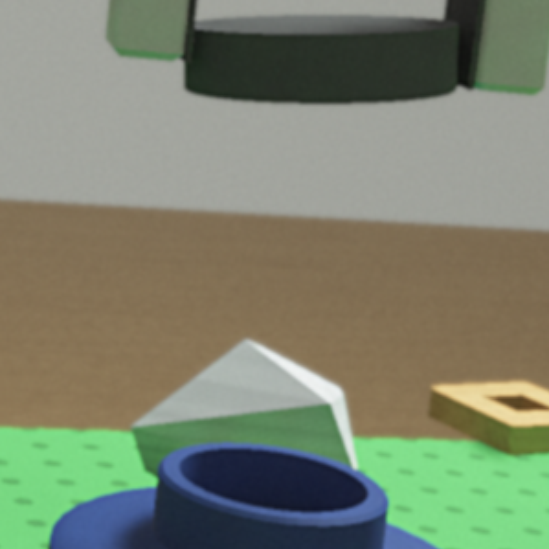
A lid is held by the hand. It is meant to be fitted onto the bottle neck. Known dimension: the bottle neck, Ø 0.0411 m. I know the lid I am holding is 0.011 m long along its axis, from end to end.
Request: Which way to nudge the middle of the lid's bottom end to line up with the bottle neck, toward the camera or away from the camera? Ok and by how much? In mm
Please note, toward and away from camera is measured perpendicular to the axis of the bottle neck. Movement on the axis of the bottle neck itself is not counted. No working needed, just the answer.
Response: Toward, 2.3 mm
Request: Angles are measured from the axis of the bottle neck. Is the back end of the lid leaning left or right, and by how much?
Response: Left, 6.2°
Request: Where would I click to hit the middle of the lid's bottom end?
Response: [318, 88]
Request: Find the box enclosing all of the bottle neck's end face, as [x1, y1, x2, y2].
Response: [163, 442, 384, 519]
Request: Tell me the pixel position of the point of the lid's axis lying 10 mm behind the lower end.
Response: [318, 31]
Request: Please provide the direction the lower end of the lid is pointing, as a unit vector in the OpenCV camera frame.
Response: [0.02, 0.99, 0.12]
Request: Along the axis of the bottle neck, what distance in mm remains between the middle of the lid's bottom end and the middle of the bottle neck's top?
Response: 70.1 mm
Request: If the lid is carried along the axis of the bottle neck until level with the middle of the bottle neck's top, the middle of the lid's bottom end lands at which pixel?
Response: [272, 474]
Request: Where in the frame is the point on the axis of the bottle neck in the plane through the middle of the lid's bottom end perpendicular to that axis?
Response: [319, 90]
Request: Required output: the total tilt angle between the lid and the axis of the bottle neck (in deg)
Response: 6.3°
